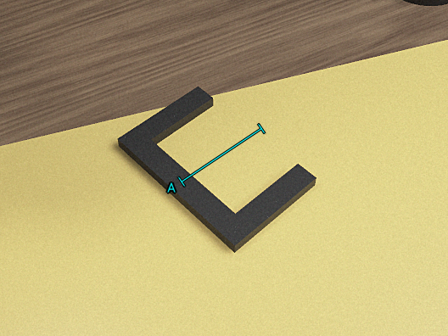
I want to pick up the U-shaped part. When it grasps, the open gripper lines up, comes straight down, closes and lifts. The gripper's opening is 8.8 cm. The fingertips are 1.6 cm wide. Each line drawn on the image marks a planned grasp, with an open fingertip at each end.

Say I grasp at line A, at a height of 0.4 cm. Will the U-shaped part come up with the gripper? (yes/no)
no
